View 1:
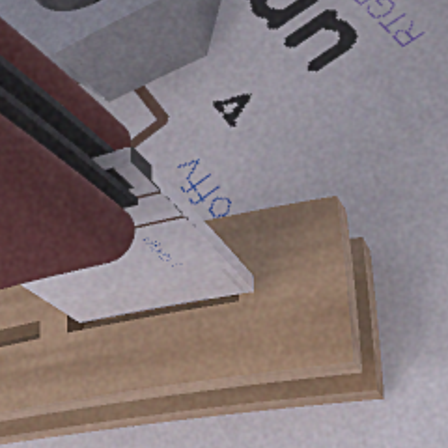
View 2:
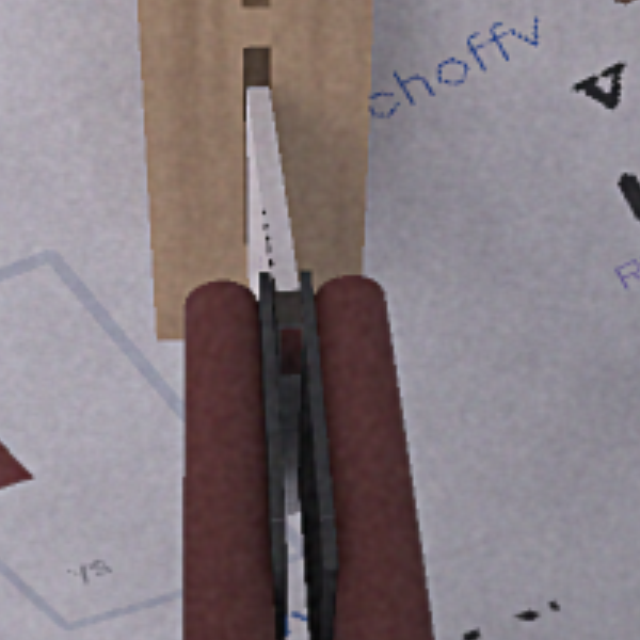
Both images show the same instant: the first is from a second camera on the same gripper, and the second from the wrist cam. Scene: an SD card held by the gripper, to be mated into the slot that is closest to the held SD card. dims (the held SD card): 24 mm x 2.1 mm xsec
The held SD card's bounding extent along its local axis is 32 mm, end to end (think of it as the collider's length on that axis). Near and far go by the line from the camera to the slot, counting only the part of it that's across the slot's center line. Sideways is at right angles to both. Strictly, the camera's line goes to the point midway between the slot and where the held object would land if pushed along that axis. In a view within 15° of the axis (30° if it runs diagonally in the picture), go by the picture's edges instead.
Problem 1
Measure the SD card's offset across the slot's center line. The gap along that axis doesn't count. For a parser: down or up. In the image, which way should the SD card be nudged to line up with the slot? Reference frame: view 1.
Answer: down

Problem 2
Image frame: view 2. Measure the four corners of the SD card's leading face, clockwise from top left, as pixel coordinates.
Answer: (246, 86), (268, 84), (268, 272), (248, 273)

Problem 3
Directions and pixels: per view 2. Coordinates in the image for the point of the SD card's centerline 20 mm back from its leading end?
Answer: (276, 327)

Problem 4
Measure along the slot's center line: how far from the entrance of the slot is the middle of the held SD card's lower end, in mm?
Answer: 1.6 mm

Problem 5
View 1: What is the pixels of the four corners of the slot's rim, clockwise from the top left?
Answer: (66, 314), (237, 281), (239, 301), (67, 332)

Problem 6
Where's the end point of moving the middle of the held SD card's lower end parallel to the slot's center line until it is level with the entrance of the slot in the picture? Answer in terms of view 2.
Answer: (257, 173)

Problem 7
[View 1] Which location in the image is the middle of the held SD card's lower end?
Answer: (164, 299)

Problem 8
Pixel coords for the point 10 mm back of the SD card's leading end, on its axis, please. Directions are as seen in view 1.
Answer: (127, 269)

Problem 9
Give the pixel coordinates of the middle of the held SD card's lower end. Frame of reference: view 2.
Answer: (258, 183)

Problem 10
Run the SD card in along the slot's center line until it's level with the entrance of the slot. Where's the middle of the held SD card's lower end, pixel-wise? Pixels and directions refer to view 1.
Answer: (169, 304)

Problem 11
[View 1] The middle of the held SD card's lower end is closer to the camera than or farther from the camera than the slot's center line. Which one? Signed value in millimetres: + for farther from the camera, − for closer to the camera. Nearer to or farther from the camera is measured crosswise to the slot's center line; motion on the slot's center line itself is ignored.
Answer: -2.2

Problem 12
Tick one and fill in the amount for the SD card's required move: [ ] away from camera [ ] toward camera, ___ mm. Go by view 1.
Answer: Away from camera, 2.2 mm

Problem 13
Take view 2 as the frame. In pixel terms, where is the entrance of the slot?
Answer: (258, 150)

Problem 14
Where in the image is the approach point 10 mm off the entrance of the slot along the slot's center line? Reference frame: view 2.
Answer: (262, 216)

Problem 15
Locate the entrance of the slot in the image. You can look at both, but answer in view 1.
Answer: (149, 307)

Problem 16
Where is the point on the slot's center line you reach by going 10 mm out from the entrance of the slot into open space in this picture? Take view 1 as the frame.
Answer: (111, 281)

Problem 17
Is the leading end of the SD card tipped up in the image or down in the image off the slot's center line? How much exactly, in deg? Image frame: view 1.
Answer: 2.1° down
